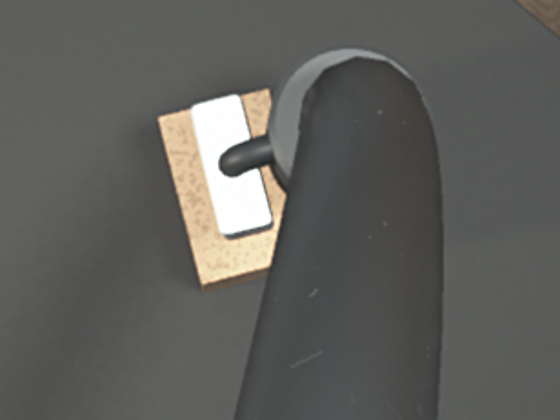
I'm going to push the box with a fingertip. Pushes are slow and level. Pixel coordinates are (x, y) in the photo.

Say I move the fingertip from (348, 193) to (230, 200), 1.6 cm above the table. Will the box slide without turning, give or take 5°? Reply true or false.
true
